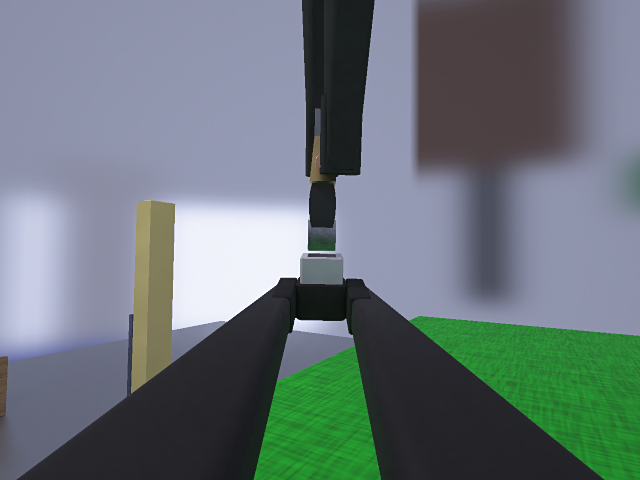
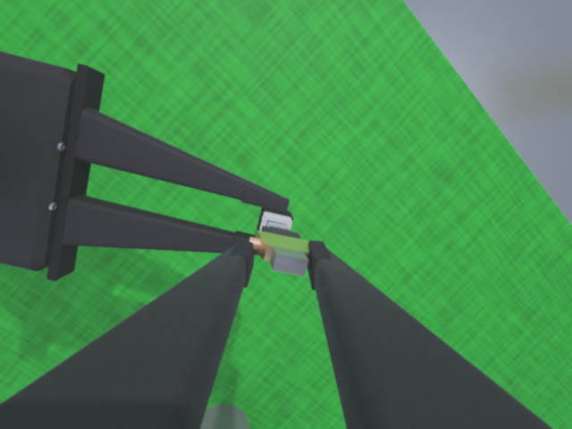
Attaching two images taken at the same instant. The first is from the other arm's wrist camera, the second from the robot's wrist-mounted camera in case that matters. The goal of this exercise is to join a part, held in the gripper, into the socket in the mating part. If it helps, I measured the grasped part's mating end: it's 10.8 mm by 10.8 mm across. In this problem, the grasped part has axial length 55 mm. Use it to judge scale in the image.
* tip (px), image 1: (321,250)
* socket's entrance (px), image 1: (321,255)
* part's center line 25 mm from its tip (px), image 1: (322,188)
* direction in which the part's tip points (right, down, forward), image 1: [-0.02, 1.00, -0.01]
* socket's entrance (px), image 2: (274,231)
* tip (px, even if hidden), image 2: (275,232)
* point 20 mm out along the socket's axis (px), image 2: (275,240)
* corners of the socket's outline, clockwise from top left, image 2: (267,219), (287,224), (282,243), (262,239)
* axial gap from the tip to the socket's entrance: 1.9 mm
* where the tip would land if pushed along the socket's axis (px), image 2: (275,231)
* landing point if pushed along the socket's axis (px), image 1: (321,255)

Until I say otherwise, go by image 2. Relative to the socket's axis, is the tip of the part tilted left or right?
left

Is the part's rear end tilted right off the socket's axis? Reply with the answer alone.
yes

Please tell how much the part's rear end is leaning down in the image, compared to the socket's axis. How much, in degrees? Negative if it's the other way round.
+1

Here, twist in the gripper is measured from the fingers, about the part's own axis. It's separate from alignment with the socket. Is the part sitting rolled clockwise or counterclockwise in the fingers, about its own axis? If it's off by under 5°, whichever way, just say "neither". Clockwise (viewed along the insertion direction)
clockwise
